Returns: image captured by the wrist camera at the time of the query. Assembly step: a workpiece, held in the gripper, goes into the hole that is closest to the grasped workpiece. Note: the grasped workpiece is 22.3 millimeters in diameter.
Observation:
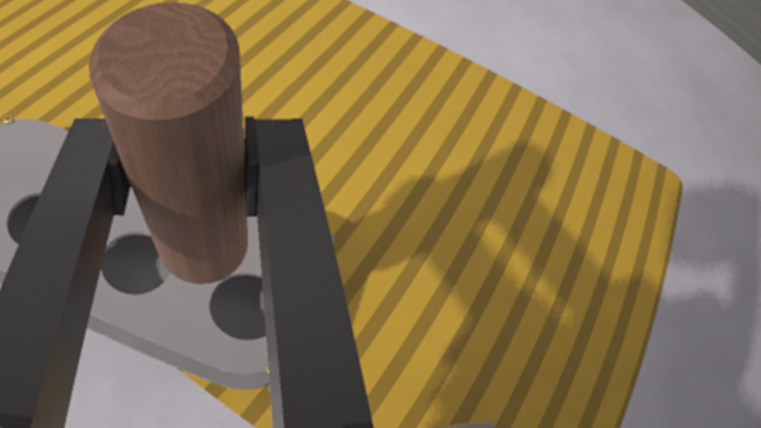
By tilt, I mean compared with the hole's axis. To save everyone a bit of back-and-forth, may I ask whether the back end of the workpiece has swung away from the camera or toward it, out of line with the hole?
Toward

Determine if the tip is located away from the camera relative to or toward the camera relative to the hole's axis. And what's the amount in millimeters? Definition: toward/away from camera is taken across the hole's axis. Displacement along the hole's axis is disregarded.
Toward, 1.8 mm

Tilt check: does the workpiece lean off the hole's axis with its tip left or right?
Right

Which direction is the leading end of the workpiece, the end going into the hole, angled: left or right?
right
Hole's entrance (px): [247, 305]
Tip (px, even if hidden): [203, 244]
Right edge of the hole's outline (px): [285, 306]
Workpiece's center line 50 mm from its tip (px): [180, 136]
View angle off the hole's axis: 24°
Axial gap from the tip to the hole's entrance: 40.5 mm
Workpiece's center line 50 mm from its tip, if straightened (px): [199, 106]
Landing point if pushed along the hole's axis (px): [204, 308]
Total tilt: 9°
